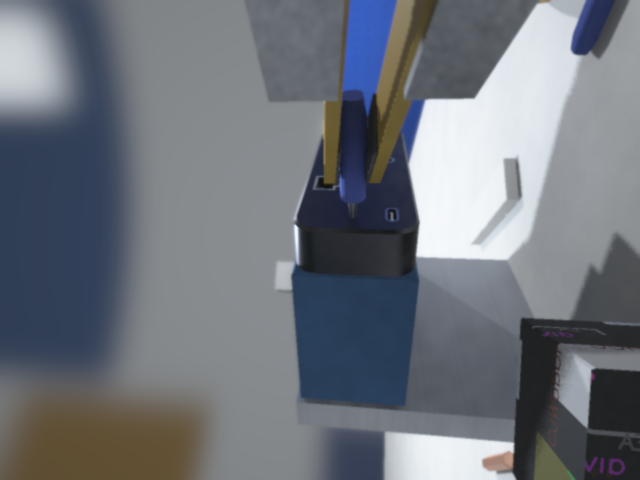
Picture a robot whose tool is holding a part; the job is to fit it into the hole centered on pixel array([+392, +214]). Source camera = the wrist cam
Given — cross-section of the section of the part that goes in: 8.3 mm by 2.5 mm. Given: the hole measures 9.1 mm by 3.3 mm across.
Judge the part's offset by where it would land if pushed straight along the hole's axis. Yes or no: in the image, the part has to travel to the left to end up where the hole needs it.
No

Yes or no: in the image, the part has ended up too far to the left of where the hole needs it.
Yes

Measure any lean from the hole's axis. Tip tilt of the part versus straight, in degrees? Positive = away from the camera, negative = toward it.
+10°

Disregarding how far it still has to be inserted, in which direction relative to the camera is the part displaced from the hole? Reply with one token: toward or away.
toward

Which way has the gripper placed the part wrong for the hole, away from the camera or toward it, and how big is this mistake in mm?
Toward the camera, 3.1 mm.

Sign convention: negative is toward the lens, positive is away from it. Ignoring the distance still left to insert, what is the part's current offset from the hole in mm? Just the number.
-3.1
